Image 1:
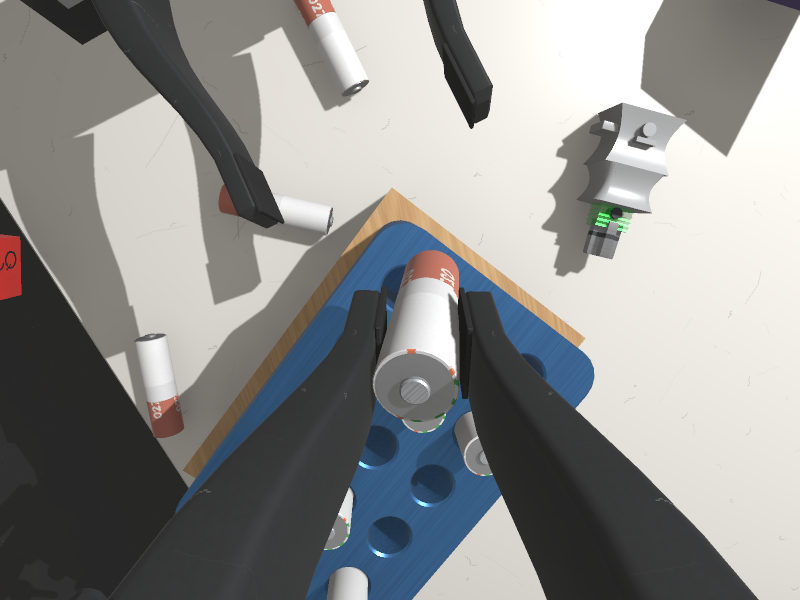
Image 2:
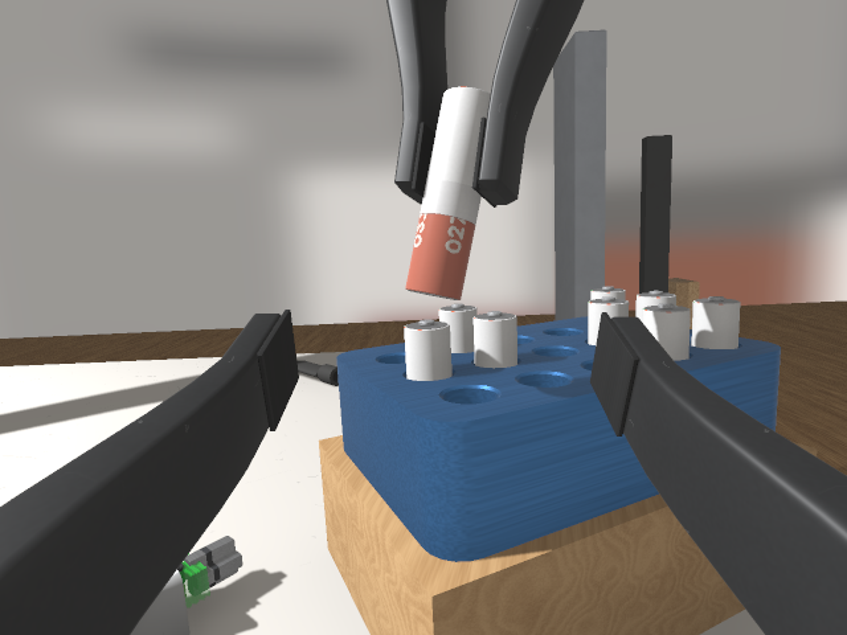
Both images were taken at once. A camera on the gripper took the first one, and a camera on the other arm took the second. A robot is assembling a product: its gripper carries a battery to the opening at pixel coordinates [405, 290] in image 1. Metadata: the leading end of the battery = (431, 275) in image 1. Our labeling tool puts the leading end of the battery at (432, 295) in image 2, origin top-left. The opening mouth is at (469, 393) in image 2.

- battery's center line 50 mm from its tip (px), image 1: (415, 388)
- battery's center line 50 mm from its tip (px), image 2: (471, 99)
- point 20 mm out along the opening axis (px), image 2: (467, 321)
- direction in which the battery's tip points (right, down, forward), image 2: [-0.19, 0.98, 0.03]
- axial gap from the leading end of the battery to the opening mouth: 27.9 mm
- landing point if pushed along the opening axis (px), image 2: (437, 401)
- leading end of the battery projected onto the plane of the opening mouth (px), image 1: (422, 263)
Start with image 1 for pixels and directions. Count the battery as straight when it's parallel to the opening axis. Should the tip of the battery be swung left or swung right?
It should be swung left.
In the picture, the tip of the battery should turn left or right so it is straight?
left
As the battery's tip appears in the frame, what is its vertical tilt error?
Tip tilted up
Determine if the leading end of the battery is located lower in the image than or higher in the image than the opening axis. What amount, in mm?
higher, 8.7 mm
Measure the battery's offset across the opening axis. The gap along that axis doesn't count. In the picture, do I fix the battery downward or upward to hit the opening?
Fix it downward in the picture.
